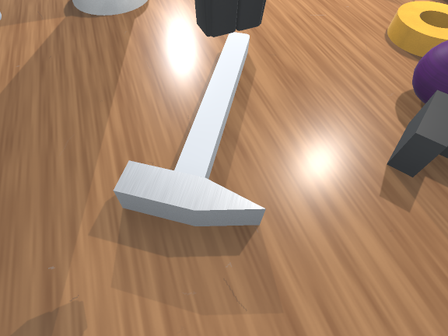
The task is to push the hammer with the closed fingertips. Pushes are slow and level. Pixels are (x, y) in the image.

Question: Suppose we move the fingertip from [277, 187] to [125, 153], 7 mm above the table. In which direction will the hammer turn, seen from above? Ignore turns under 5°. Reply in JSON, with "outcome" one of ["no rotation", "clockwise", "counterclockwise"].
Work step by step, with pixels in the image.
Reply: In the image, it goes mostly left.
The center of mass is at [184, 182].
The push's line passes above the center of mass.
Pushing left, above the center of mass, turns it counterclockwise.
Answer: {"outcome": "counterclockwise"}
